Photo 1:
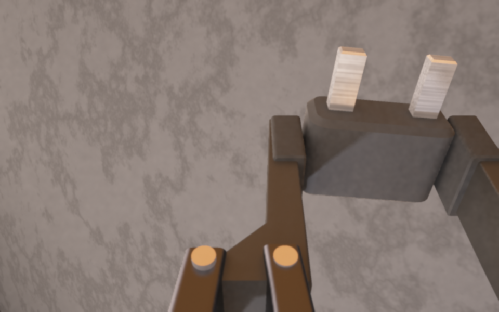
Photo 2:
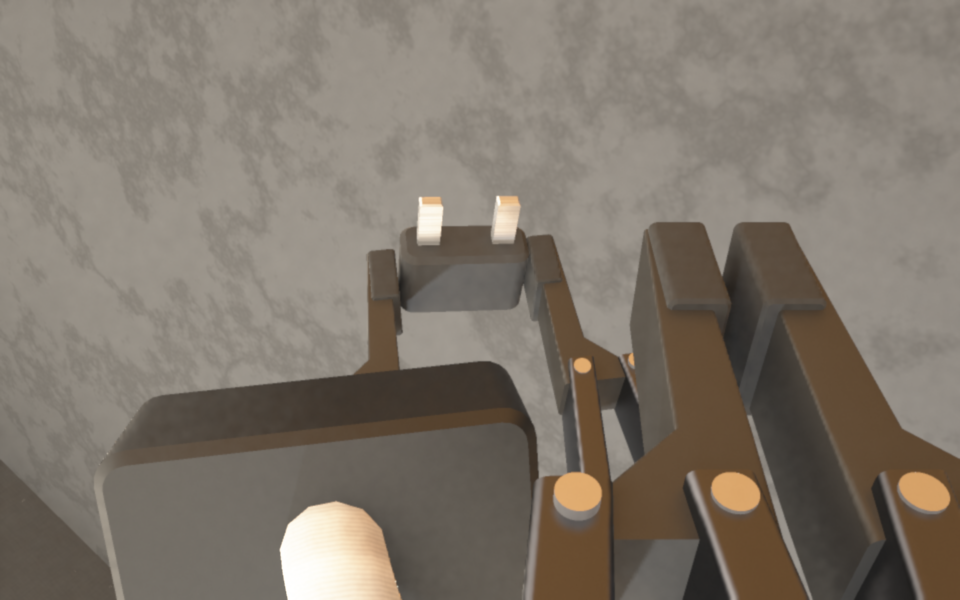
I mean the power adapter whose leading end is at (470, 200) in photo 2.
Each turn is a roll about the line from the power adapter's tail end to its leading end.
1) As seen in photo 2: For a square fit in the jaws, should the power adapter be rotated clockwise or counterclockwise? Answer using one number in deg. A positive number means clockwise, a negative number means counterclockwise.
-1
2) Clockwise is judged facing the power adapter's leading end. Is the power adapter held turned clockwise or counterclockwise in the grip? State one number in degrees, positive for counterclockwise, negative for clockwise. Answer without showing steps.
-1
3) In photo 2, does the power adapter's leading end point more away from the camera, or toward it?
Toward
